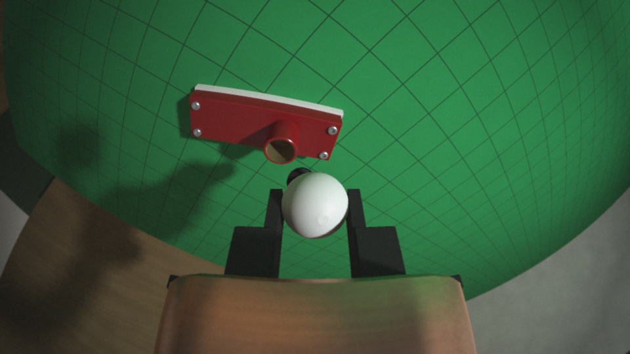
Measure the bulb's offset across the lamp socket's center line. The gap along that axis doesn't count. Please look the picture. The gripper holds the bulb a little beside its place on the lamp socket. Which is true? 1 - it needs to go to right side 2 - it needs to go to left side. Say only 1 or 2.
2
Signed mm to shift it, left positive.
14.1 mm
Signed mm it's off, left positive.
-14.1 mm
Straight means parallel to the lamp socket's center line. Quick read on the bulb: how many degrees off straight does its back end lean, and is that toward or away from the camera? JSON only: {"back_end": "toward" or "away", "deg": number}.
{"back_end": "toward", "deg": 29}
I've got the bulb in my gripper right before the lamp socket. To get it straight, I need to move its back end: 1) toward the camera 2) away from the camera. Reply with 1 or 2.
2
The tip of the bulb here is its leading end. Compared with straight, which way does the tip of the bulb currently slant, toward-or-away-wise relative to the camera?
Away from the camera
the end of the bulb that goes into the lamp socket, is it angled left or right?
left
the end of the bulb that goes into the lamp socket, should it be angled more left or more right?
right
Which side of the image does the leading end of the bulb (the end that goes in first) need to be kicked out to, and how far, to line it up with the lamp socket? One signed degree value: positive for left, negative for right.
-8°
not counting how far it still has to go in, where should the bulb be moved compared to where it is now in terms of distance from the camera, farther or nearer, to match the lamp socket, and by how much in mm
nearer, 4.7 mm
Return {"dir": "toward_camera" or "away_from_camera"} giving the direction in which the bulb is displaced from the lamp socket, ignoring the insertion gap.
{"dir": "away_from_camera"}
